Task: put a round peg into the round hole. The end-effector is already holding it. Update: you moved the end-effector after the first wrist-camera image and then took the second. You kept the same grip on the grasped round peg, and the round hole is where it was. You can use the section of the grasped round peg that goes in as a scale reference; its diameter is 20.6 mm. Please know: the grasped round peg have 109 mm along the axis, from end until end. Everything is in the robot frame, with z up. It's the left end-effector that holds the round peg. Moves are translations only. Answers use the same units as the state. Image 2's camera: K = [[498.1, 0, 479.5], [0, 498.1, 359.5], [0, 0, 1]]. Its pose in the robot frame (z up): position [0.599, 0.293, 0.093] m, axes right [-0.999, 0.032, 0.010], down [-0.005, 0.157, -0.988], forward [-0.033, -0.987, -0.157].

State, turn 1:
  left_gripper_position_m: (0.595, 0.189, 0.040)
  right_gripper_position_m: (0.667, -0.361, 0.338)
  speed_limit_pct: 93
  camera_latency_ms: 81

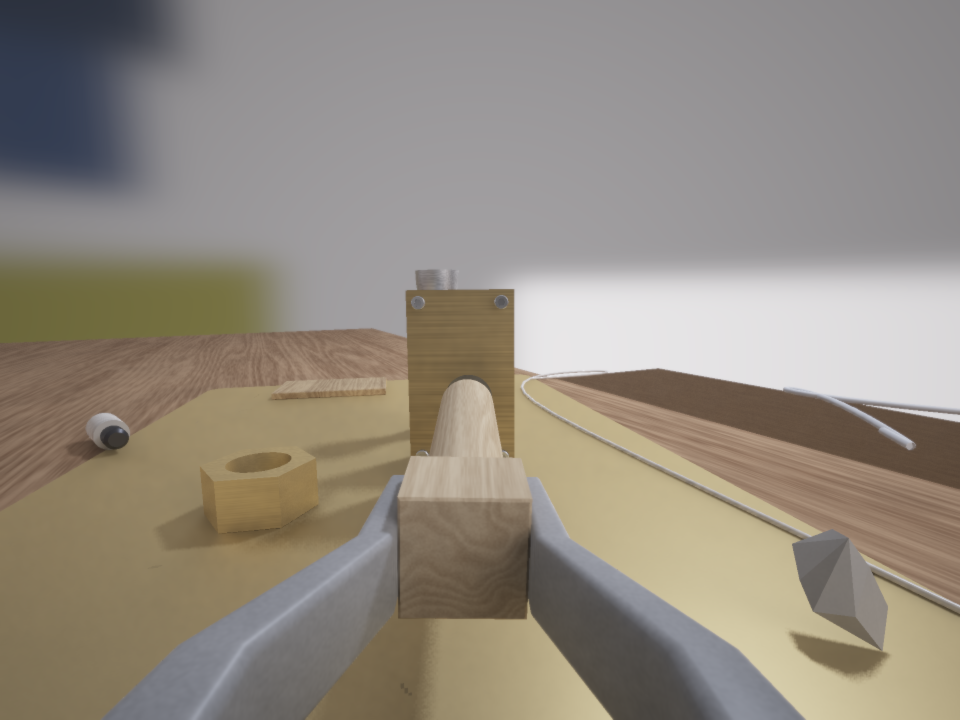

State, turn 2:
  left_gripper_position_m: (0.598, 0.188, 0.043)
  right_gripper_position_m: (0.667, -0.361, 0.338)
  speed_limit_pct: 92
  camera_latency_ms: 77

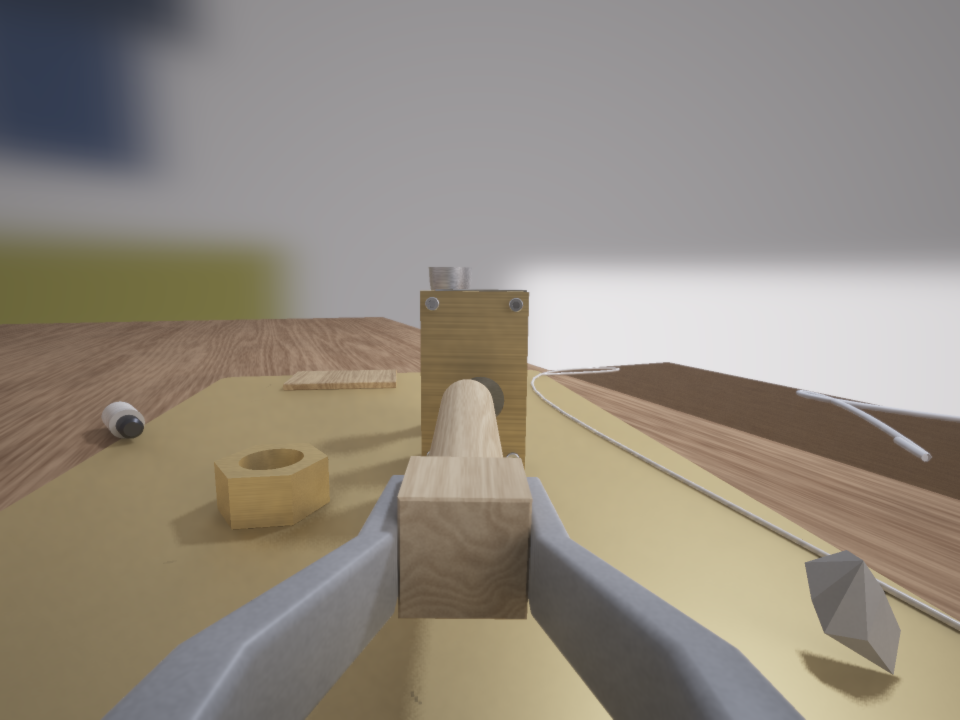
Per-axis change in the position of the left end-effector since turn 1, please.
(0.003, -0.001, 0.003)

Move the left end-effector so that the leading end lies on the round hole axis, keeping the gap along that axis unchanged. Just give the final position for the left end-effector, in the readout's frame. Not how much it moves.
(0.594, 0.188, 0.040)

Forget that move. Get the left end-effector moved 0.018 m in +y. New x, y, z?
(0.598, 0.206, 0.043)
